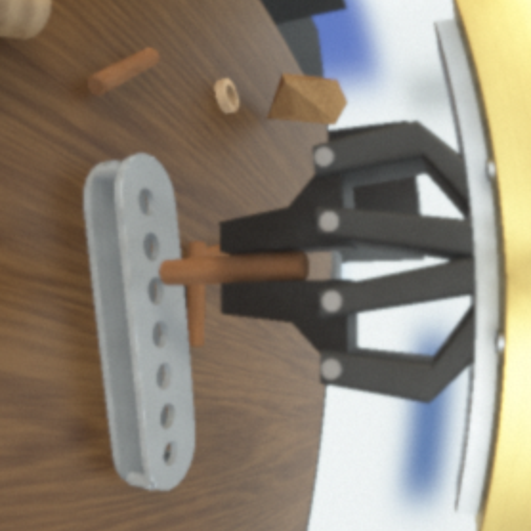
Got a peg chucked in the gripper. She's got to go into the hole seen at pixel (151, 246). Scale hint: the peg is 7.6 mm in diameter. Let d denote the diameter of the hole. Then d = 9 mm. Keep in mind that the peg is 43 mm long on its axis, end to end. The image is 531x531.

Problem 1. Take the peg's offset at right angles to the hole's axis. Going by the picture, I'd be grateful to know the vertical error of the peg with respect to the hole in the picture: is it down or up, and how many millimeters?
Down, 8.3 mm
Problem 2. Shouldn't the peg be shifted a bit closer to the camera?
No
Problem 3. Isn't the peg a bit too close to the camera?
Yes
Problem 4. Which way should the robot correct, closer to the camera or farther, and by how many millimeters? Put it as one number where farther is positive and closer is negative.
+5.4 mm
